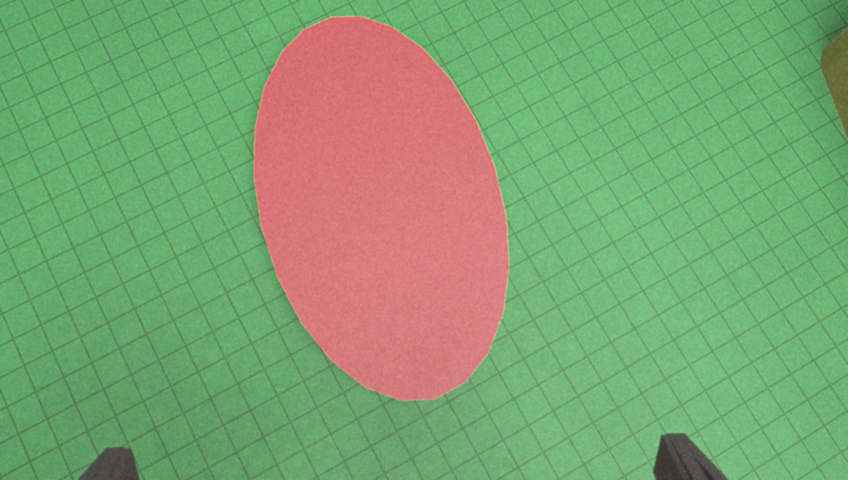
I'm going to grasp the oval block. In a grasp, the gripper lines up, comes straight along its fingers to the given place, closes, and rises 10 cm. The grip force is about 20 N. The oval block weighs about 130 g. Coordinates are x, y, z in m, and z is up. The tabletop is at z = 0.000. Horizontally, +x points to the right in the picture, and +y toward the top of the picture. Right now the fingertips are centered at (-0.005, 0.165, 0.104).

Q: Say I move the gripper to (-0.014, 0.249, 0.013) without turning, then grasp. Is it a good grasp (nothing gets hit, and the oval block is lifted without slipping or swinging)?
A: Yes.
